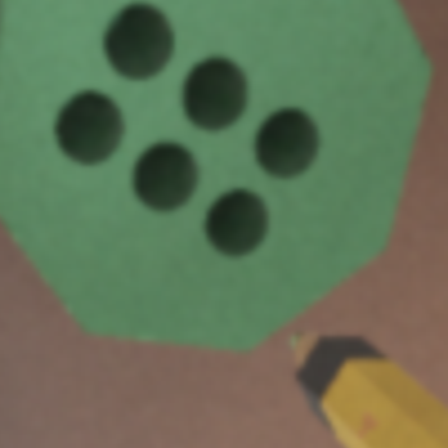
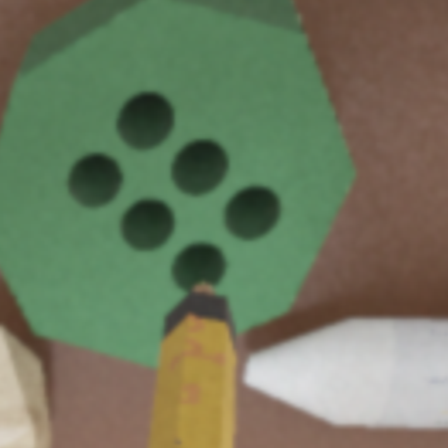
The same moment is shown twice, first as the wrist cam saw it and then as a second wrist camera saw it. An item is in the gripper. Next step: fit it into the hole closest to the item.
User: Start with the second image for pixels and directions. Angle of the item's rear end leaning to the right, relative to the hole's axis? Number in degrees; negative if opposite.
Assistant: -2
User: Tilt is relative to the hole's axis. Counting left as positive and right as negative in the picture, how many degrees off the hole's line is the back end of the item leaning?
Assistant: 2°
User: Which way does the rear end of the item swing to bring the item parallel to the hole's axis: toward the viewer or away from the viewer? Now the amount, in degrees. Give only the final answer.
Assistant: 1° toward
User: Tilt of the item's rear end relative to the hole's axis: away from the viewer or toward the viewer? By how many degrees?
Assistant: 1° away
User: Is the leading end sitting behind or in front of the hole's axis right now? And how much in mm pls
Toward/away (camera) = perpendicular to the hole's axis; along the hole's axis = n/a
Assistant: 2.5 mm in front
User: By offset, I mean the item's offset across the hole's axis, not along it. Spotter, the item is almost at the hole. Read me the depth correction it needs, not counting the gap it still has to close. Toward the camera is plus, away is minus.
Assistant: -2.5 mm
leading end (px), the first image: (297, 338)
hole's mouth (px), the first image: (165, 177)
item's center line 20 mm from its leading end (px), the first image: (360, 396)
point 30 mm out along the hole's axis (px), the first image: (217, 235)
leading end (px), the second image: (202, 284)
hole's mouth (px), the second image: (199, 167)
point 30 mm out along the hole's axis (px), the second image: (201, 223)
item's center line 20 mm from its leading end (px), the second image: (198, 345)
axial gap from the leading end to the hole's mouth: 63.6 mm
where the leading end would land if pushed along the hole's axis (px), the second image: (198, 154)
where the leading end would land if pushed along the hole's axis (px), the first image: (170, 193)
